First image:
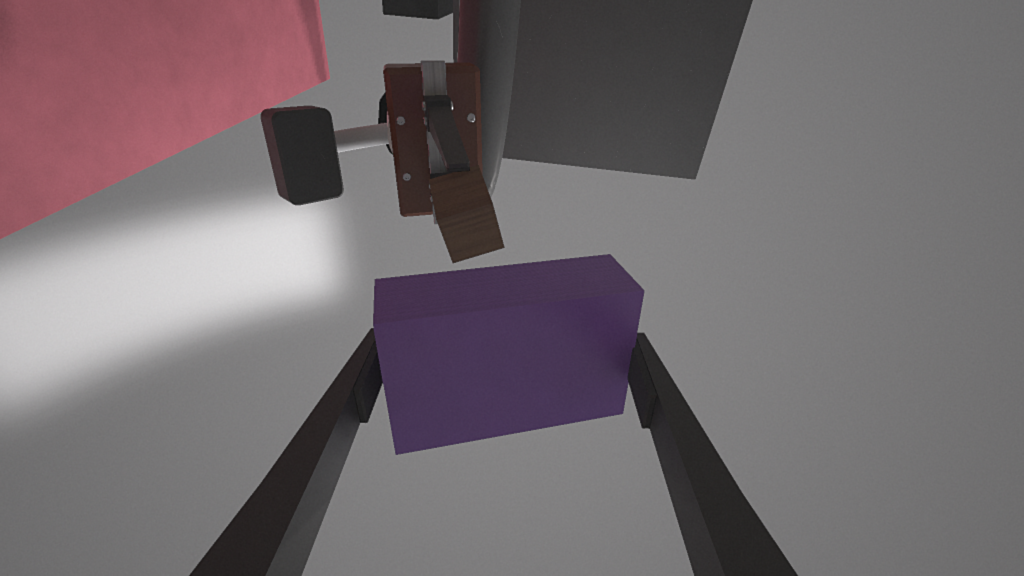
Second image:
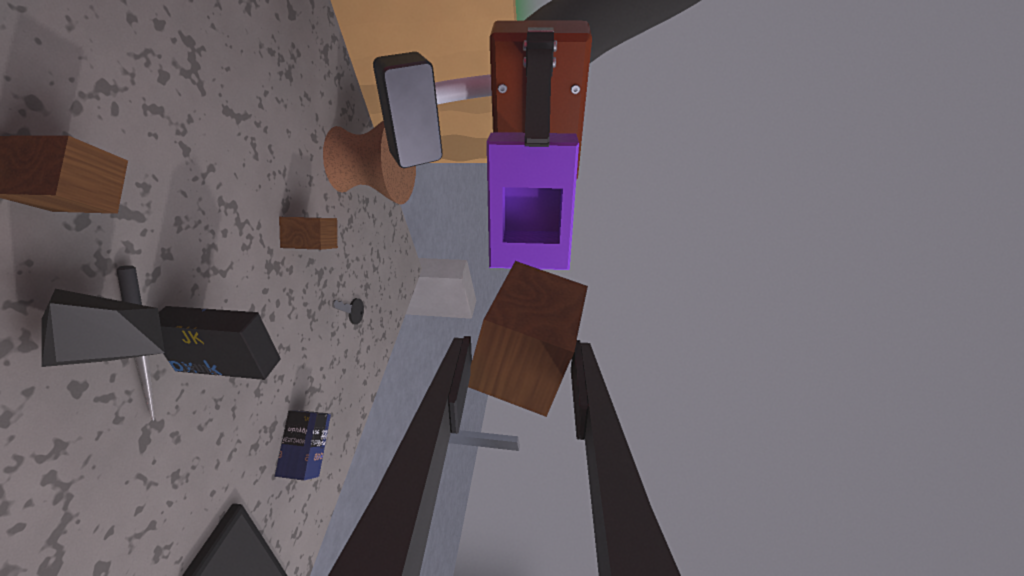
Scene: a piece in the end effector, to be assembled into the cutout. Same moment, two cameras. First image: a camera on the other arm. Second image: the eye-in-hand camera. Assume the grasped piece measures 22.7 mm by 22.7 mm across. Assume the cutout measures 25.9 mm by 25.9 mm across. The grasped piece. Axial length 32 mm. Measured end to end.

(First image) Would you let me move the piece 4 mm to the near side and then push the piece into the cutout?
No. Swing the piece's rear end 3.5 degrees left and 10.1 degrees to the far side, pivoting on its leading end. Roll it 14.3 degrees counterclockwise, as seen from its rear end. Then make that move, and guide it straight in.
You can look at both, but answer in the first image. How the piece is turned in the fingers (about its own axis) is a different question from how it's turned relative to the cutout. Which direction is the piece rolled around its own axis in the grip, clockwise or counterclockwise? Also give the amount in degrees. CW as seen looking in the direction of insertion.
14.2 degrees clockwise
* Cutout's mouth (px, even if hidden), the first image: x=507, y=327
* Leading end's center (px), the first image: x=472, y=234
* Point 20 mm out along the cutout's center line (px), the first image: x=492, y=289
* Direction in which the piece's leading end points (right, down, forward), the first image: [0.22, 0.64, -0.74]
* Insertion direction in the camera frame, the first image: [0.23, 0.49, -0.84]
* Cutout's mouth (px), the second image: x=531, y=216
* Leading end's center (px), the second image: x=540, y=303
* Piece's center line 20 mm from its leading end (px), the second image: x=526, y=341
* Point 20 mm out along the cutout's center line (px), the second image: x=530, y=234
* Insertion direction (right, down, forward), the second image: [0.06, -0.48, 0.88]
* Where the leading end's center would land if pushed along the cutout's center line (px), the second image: x=540, y=220
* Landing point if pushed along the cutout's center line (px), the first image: x=513, y=338
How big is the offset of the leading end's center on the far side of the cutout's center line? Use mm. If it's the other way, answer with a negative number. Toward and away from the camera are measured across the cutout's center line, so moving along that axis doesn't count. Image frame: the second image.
2
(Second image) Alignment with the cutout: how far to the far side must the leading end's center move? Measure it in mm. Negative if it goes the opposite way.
-2
